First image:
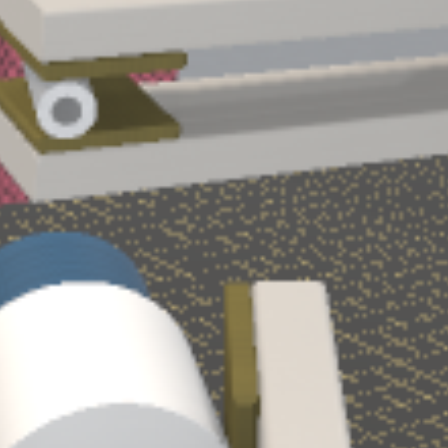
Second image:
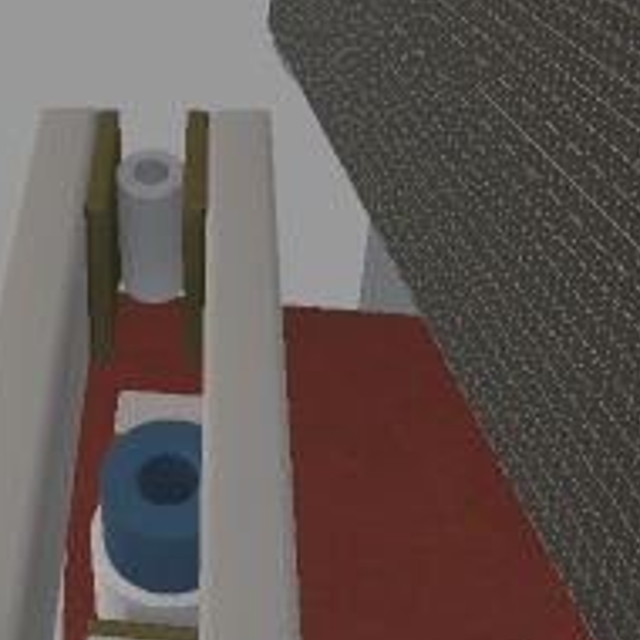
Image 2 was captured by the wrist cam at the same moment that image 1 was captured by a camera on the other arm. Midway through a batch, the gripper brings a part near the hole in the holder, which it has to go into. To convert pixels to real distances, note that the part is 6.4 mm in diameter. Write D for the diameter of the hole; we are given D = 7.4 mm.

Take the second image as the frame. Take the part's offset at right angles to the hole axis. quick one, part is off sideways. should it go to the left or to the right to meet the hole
to the right
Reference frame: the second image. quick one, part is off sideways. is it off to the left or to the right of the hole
to the left
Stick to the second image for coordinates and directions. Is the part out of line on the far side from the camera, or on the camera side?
On the camera side, 7.5 mm.
